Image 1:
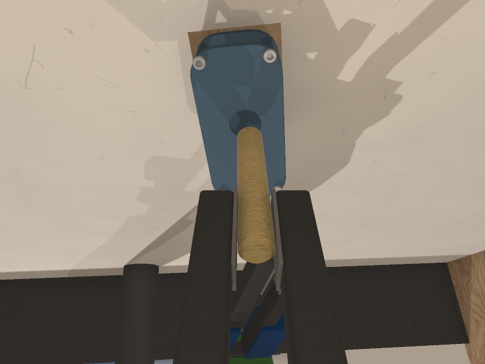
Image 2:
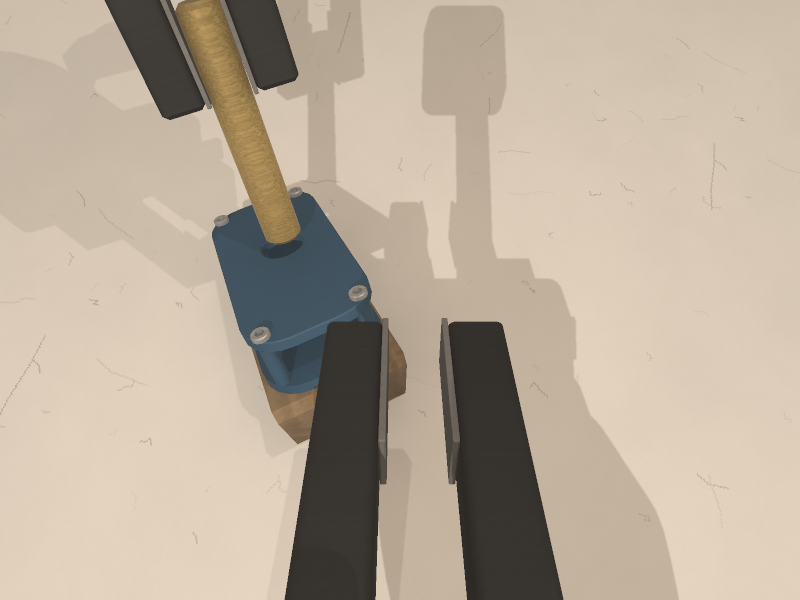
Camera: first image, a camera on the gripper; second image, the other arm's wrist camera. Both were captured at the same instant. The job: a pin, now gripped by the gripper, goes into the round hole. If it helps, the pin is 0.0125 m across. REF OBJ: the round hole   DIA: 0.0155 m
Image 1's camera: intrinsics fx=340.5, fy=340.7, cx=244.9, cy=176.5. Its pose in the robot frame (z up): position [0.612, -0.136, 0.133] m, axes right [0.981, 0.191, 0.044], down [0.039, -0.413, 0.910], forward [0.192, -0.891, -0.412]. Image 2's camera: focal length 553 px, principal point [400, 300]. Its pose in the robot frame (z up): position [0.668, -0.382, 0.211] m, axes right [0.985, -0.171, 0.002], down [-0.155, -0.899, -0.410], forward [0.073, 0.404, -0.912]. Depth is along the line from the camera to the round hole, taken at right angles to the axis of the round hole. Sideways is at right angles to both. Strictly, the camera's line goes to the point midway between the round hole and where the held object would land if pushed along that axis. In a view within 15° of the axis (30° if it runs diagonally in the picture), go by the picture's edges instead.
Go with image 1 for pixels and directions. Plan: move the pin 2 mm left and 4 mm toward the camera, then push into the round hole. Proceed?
Yes. It's already straight, so go ahead.
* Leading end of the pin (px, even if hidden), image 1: [249, 136]
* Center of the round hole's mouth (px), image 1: [245, 124]
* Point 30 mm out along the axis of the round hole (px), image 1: [245, 159]
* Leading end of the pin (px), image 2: [284, 236]
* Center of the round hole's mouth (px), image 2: [282, 244]
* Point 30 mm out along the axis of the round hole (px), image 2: [251, 169]
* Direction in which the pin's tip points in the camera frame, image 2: [0.19, 0.77, 0.61]
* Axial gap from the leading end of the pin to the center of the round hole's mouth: 5 mm
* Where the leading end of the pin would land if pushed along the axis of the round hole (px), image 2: [289, 248]
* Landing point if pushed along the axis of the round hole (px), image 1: [249, 131]

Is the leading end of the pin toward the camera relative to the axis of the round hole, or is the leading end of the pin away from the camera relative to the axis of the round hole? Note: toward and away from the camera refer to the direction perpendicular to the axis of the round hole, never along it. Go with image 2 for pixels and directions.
Toward

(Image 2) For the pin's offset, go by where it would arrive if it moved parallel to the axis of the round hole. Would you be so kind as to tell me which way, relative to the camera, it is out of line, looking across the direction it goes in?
Toward the camera
